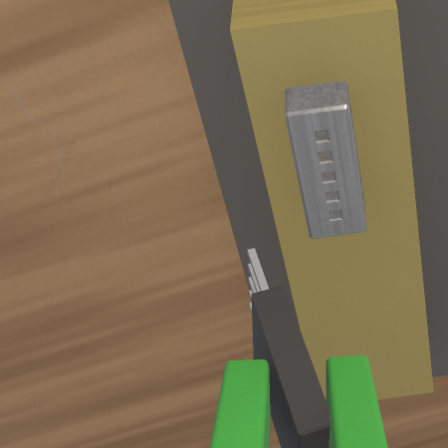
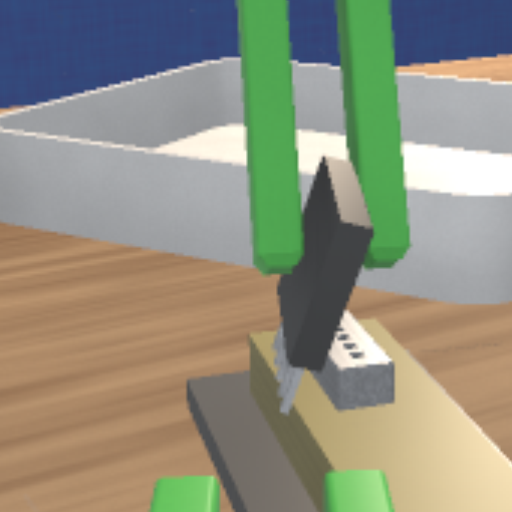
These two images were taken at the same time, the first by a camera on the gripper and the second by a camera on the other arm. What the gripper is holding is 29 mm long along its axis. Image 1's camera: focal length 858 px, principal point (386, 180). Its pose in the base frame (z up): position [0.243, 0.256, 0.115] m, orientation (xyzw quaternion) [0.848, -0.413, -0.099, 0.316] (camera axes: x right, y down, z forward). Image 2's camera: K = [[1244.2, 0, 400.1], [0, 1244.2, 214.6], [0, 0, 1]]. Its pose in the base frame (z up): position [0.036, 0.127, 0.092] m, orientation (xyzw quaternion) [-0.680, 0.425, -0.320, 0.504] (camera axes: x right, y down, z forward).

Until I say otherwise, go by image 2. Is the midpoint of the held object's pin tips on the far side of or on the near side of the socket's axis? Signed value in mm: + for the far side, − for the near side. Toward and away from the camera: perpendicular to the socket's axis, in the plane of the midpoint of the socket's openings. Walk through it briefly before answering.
Image 2: tip at (279, 379), socket at (343, 337)
Image 1: tip at (251, 278), socket at (328, 177)
Let g be the gap along the axis, d the offset away from image 2's camera, and s the offset to the right in image 2
s ≈ -9.0 mm
In image 2 it looks -5.4 mm out along the axis: 0.93 g + 0.38 d + 0.01 s = -5.4
In image 1 it looks 14.2 mm out along the axis: 0.62 g - 0.77 d + 0.14 s = 14.2
Solving: g = 1.9 mm, d = -18.6 mm
So: -18.6
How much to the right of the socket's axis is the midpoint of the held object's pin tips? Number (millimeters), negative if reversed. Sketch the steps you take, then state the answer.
Tip at (279, 379), socket at (343, 337)
Gap along the axis ≈ 1.8 mm
Pushed straight in, it lands at (280, 391)
Its miss has a component of 63.7 px left
Scale that way ≈ 7.11 px/mm
Offset = 63.7 / 7.11 = 9.0 mm
So: -9.0
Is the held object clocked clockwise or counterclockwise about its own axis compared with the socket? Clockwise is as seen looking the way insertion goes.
clockwise
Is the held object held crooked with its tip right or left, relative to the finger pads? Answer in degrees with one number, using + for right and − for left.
-17
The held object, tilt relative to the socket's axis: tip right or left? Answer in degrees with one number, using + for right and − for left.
-18
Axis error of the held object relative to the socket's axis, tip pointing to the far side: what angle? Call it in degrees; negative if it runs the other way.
10
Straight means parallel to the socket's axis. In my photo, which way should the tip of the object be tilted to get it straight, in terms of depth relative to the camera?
Toward the camera
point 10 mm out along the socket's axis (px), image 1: (331, 225)
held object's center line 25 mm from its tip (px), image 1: (304, 431)
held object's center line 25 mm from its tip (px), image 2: (337, 218)
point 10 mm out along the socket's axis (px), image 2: (342, 273)
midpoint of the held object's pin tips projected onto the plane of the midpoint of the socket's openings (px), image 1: (252, 269)
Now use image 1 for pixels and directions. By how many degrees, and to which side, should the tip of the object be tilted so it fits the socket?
17° to the right
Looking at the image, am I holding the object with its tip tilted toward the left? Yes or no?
Yes
